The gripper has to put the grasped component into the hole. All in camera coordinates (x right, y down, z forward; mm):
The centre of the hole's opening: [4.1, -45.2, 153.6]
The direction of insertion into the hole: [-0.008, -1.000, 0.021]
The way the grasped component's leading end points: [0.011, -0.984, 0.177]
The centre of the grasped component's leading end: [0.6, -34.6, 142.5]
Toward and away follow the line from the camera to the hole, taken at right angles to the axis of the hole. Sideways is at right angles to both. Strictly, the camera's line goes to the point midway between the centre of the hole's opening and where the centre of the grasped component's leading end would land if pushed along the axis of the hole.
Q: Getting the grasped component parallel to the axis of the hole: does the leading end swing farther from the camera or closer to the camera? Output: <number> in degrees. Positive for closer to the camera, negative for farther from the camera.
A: 9
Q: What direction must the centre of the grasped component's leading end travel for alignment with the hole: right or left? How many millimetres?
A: 3.4 mm right
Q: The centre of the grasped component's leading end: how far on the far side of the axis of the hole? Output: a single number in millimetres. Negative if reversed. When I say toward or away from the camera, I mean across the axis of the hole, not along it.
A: -10.9
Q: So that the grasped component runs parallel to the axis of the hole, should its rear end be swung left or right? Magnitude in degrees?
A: 1° right
